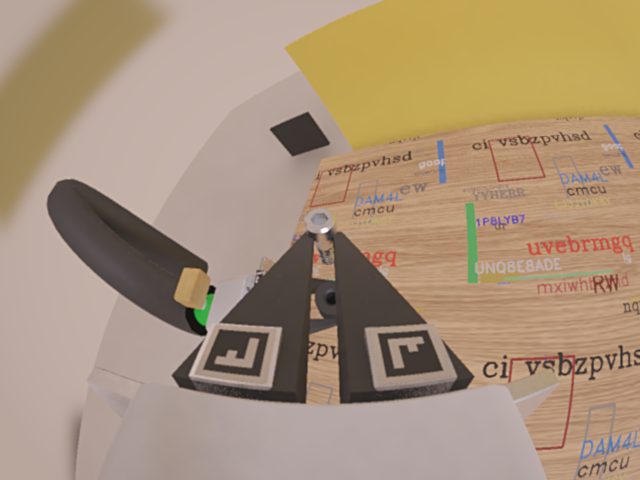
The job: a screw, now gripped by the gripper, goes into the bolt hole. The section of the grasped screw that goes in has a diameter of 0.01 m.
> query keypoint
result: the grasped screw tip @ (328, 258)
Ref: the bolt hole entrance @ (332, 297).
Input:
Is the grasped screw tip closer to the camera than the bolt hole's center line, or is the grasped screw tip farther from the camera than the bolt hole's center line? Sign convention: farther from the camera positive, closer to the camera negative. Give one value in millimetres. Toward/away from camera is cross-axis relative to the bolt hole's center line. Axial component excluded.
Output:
3
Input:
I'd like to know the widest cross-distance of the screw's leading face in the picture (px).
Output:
16 px
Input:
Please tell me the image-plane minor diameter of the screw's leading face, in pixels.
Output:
13 px
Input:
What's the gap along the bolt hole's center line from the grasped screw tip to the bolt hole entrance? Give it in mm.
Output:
58 mm
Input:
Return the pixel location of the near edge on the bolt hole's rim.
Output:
(333, 303)
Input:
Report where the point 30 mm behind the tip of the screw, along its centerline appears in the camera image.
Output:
(321, 228)
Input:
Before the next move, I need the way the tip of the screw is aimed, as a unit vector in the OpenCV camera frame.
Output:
[0.15, 0.57, 0.81]
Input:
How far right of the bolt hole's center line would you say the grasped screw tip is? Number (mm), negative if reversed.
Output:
4
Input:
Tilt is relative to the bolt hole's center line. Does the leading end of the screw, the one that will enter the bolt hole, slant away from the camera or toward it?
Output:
toward
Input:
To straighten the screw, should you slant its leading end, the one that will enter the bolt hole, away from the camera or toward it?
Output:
away
